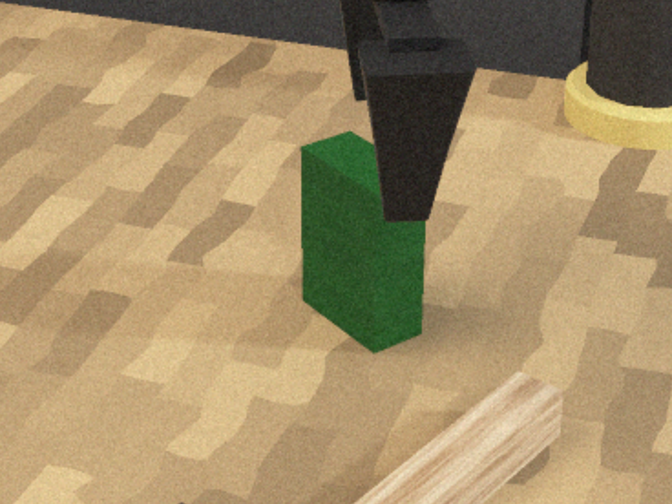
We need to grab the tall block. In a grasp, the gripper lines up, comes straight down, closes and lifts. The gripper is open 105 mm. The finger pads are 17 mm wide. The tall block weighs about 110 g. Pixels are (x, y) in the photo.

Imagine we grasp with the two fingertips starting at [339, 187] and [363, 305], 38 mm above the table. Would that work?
Yes.
